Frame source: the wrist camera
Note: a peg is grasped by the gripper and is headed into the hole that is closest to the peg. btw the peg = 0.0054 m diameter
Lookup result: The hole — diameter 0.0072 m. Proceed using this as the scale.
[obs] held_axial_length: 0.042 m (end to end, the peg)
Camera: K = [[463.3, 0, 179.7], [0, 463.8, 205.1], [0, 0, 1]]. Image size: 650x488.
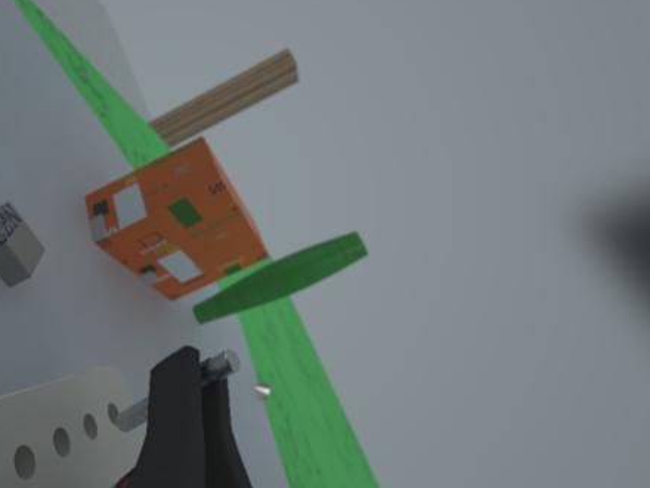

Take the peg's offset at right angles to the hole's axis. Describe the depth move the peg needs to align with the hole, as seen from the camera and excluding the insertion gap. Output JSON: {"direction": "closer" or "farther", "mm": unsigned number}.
{"direction": "farther", "mm": 1.3}

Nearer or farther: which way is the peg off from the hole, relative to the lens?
Nearer

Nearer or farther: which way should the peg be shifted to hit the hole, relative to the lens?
Farther

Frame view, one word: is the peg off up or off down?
down

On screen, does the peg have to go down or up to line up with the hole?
Up

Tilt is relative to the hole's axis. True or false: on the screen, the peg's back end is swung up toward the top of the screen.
True

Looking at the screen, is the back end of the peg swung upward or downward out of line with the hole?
upward

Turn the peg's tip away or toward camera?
toward

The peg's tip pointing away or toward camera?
away
